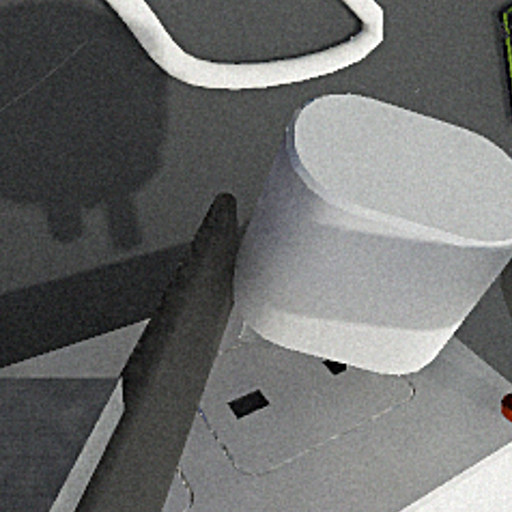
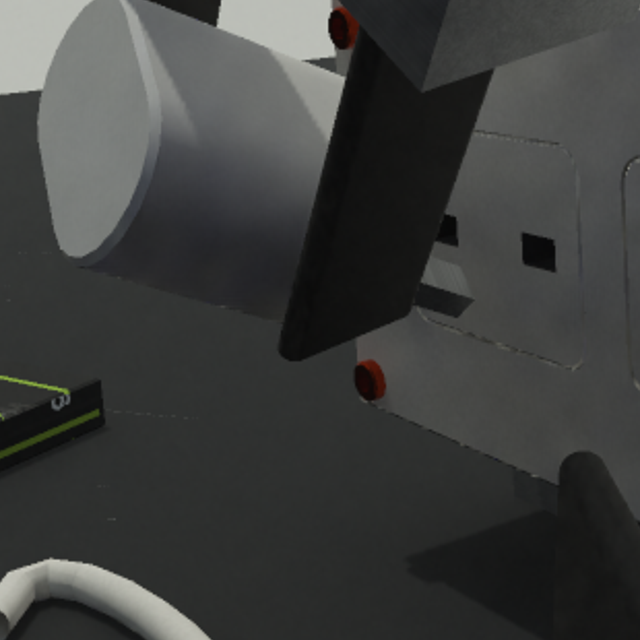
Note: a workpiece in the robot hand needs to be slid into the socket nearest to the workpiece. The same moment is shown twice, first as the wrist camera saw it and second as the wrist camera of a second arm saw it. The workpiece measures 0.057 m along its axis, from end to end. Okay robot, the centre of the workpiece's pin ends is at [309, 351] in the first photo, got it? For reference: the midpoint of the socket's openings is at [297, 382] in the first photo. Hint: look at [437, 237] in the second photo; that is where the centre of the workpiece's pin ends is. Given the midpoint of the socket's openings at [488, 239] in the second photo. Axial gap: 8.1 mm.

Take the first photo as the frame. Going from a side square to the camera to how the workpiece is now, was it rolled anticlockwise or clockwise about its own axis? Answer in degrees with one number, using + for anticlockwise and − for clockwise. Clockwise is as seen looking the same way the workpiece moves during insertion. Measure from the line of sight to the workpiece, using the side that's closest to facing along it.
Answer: 19.0
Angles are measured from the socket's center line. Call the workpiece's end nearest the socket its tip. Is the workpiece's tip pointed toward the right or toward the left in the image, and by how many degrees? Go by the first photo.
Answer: Toward the left, 14.4°
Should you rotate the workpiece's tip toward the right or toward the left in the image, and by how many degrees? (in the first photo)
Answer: Toward the right, 14.4°
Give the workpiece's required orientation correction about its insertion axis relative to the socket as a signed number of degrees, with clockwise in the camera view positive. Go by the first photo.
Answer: -37.1°
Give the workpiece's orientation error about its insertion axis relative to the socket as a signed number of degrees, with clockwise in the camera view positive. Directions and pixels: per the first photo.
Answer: 37.1°
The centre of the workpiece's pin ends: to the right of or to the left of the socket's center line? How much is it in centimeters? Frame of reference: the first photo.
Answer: Right, 0.2 cm
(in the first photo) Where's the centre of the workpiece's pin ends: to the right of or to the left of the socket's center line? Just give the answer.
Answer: Right
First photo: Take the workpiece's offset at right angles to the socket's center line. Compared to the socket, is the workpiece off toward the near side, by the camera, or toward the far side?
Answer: Toward the near side, 1 mm.
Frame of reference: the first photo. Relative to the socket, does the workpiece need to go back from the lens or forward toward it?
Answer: Back from the lens, 1 mm.
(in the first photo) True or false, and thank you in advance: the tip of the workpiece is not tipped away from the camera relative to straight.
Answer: False
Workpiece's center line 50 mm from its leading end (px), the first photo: [399, 193]
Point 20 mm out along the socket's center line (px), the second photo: [375, 266]
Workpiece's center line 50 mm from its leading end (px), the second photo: [139, 137]
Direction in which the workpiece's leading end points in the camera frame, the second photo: [0.81, 0.28, 0.51]
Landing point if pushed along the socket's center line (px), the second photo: [482, 227]
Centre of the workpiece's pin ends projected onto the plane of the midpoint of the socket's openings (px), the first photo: [307, 385]
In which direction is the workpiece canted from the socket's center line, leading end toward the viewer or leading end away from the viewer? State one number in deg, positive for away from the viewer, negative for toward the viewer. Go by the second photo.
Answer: 7.4
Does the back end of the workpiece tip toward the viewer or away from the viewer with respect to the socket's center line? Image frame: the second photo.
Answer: Toward
